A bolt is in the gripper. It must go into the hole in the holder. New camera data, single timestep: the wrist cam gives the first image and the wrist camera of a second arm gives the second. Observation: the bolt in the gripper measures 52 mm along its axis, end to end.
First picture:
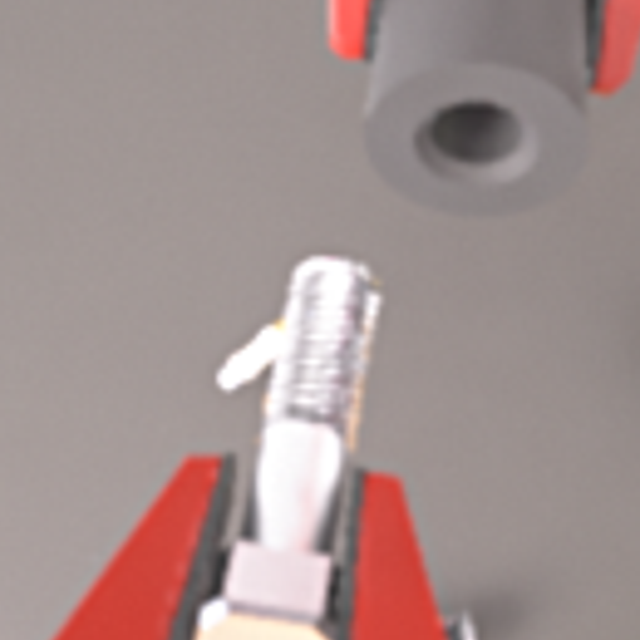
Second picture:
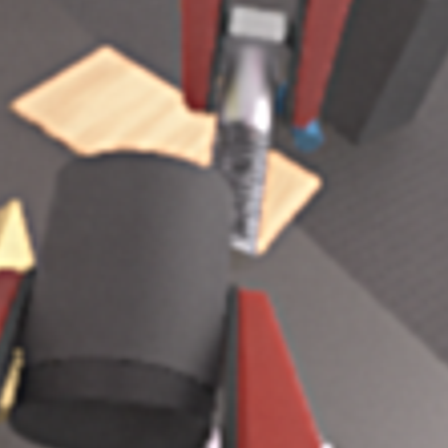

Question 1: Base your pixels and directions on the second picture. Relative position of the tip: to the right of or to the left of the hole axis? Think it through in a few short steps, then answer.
Tip at (225, 256), hole at (144, 194)
Gap along the axis ≈ 3.8 mm
Pushed straight in, it lands at (223, 276)
Its miss has a component of 87.2 px right
Scale that way ≈ 5.84 px/mm
Offset = 87.2 / 5.84 = 14.9 mm
Final answer: right

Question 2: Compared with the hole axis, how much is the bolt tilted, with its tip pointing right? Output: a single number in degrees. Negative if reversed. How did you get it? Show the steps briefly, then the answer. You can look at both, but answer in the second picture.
Tip at (225, 256)
50 mm back along its center line: (254, 41)
If it were straight, that would be at (244, 38)
The difference has a component of 10.3 px right
At about 4.69 px/mm, that's 10.3 / 4.69 = 2.2 mm
Its tail end leans asin(2.2 / 50) = 3° that way, so its tip points left
Final answer: -3

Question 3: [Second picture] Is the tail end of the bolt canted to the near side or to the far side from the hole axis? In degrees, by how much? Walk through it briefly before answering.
Tip at (225, 256)
50 mm back along its center line: (254, 41)
If it were straight, that would be at (244, 38)
The difference has a component of 1.5 px to the far side
At about 2.76 px/mm, that's 1.5 / 2.76 = 0.5 mm
Its tail end leans asin(0.5 / 50) = 1° that way, so its tip points to the near side
Final answer: 1° to the far side

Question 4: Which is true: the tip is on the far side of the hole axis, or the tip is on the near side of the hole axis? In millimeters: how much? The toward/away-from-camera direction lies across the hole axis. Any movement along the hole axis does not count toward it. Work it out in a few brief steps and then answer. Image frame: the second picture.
The second picture: tip at (225, 256), hole at (144, 194)
The first picture: tip at (336, 283), hole at (476, 144)
Let g be the gap along the axis, d the offset away from the second picture's camera, and s the offset to the right in the second picture
s ≈ 14.9 mm
In the second picture it looks -9.5 mm out along the axis: 0.89 g - 0.46 d + 0.02 s = -9.5
In the first picture it looks 20.6 mm out along the axis: 0.73 g + 0.67 d - 0.09 s = 20.6
Solving: g = 3.8 mm, d = 28.6 mm
Final answer: 28.6 mm to the far side

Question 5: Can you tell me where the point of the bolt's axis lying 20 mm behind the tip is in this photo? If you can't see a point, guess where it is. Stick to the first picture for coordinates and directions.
(313, 406)

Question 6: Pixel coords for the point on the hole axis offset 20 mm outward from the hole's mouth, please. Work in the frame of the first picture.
(470, 268)

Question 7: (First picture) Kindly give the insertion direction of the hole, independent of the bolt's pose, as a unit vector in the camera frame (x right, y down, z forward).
[0.05, -0.71, 0.70]

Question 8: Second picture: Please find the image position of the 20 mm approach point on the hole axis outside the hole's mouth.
(159, 90)

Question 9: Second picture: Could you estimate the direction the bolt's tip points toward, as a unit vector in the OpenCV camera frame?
[-0.09, 0.77, -0.63]

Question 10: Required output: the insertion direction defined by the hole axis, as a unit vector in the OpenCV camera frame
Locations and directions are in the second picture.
[-0.04, 0.78, -0.62]

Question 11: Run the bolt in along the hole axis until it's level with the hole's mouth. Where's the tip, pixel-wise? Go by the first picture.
(339, 262)

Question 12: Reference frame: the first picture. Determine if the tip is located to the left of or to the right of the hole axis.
left

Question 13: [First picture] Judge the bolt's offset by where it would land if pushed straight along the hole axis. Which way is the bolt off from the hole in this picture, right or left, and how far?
Left, 16.9 mm
